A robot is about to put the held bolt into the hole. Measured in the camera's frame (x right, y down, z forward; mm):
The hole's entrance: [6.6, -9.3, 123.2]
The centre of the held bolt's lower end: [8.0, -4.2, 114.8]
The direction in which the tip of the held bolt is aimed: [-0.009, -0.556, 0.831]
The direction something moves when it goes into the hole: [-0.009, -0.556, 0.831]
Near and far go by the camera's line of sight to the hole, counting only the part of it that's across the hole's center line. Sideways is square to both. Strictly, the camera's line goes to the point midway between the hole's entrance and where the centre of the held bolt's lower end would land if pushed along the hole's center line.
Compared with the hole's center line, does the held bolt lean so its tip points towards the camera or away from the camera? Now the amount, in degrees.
0°
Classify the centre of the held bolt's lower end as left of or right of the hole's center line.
right
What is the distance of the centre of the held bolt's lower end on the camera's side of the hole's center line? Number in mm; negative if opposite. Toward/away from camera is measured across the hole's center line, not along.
0
